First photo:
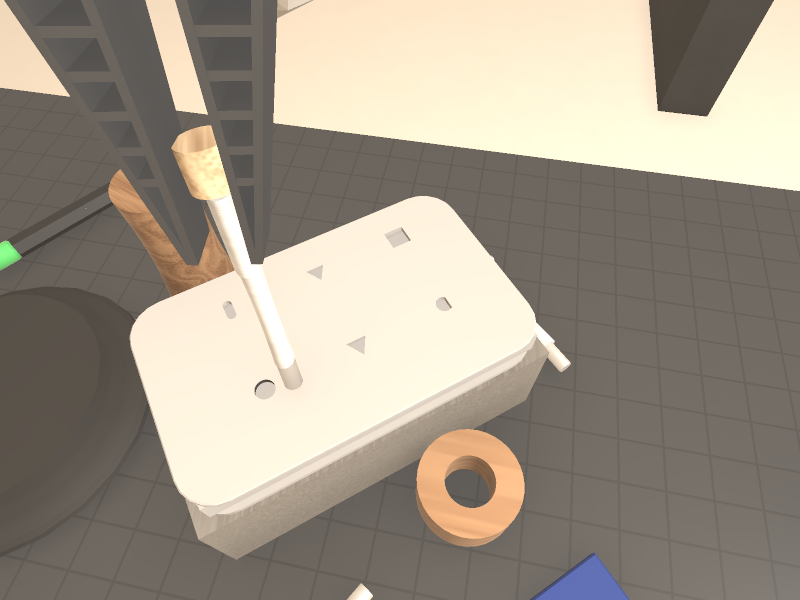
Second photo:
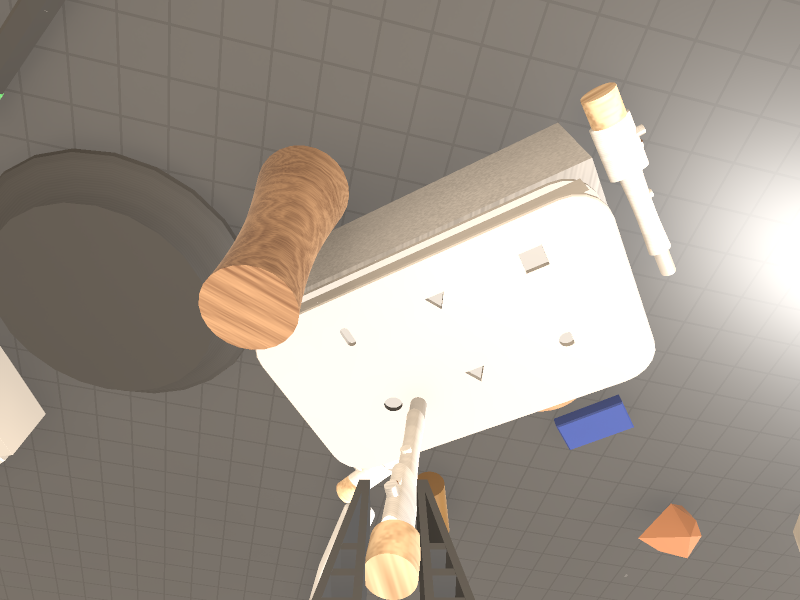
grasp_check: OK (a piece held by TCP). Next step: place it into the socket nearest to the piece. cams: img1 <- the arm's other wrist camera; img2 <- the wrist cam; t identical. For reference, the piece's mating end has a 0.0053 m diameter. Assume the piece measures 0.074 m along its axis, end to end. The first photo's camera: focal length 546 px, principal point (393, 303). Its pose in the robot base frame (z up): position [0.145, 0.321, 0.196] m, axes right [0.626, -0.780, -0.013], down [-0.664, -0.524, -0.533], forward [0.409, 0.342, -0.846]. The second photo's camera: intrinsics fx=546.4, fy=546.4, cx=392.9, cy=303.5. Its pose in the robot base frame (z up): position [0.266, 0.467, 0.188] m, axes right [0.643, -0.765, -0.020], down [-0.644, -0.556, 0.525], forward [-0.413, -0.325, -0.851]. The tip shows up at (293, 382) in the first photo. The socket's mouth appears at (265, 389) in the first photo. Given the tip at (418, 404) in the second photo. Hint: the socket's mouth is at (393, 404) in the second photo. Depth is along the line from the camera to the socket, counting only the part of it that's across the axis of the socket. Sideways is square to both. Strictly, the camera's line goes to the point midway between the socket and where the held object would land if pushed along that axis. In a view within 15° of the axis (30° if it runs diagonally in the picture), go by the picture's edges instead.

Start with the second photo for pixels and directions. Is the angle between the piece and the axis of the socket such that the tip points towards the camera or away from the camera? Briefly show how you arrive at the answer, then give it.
Tip at (418, 404)
50 mm back along its center line: (402, 499)
If it were straight, that would be at (422, 540)
The difference has a component of 33.7 px towards the camera
At about 2.62 px/mm, that's 33.7 / 2.62 = 12.9 mm
Its tail end leans asin(12.9 / 50) = 15° that way, so its tip points away from the camera
=> away
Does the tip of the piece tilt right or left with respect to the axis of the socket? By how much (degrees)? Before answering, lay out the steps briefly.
Tip at (418, 404)
50 mm back along its center line: (402, 499)
If it were straight, that would be at (422, 540)
The difference has a component of 19.9 px left
At about 4.08 px/mm, that's 19.9 / 4.08 = 4.9 mm
Its tail end leans asin(4.9 / 50) = 6° that way, so its tip points right
=> right, 6 deg
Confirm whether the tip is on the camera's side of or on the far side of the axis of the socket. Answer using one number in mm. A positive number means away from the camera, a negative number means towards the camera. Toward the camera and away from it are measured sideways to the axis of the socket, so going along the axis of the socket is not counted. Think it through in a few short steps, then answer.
The second photo: tip at (418, 404), socket at (393, 404)
The first photo: tip at (293, 382), socket at (265, 389)
Let g be the gap along the axis, d the offset away from the second photo's camera, and s the offset to the right in the second photo
s ≈ 8.3 mm
In the second photo it looks -0.3 mm out along the axis: 0.67 g + 0.74 d - 0.02 s = -0.3
In the first photo it looks -2.2 mm out along the axis: 0.45 g - 0.77 d - 0.44 s = -2.2
Solving: g = 1.1 mm, d = -1.2 mm
=> -1.2
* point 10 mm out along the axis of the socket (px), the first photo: (257, 374)
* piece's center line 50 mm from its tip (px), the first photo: (239, 241)
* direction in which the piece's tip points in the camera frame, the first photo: [0.12, 0.73, 0.68]
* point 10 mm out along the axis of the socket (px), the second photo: (392, 425)
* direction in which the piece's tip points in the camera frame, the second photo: [0.12, -0.29, 0.95]
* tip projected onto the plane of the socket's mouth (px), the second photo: (418, 401)
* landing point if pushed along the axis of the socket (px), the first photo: (294, 384)
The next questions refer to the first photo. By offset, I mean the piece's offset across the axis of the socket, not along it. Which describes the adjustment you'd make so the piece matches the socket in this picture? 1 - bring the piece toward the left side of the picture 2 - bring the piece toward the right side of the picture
1
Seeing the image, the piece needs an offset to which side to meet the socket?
The left
